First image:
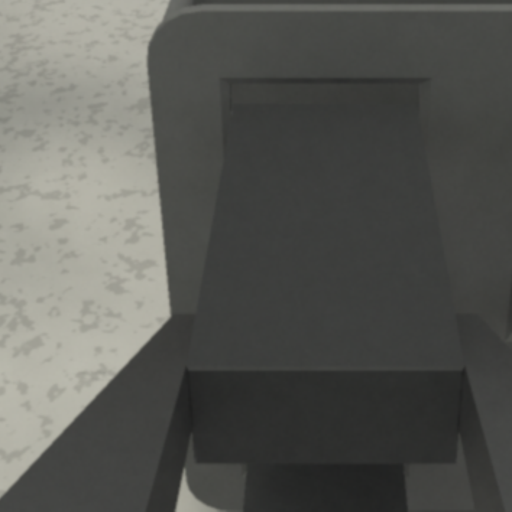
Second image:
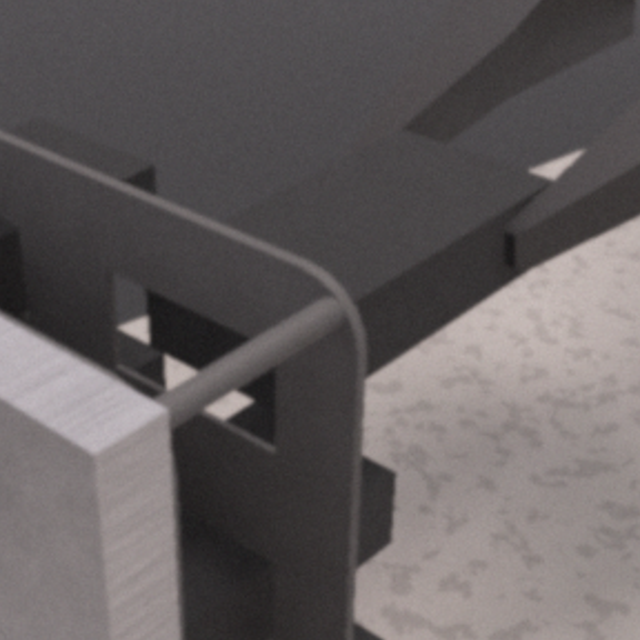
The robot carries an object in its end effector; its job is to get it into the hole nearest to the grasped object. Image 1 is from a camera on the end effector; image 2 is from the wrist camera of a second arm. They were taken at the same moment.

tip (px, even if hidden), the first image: (325, 141)
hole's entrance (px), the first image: (325, 130)
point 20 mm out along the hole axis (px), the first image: (325, 179)
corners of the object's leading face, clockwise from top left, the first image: (236, 104), (414, 104), (411, 177), (239, 177)
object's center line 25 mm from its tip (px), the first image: (325, 206)
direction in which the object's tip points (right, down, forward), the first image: [0.00, -0.46, 0.89]
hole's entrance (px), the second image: (199, 353)
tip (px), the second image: (218, 342)
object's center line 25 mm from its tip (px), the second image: (307, 289)
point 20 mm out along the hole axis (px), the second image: (273, 309)
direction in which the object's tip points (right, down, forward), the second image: [-0.72, 0.43, -0.55]
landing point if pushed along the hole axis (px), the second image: (199, 353)
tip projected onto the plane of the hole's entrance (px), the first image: (325, 130)
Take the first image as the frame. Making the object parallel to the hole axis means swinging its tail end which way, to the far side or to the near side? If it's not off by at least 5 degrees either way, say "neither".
neither
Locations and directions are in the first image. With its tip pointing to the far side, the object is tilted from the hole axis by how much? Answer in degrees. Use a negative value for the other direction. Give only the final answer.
0.0
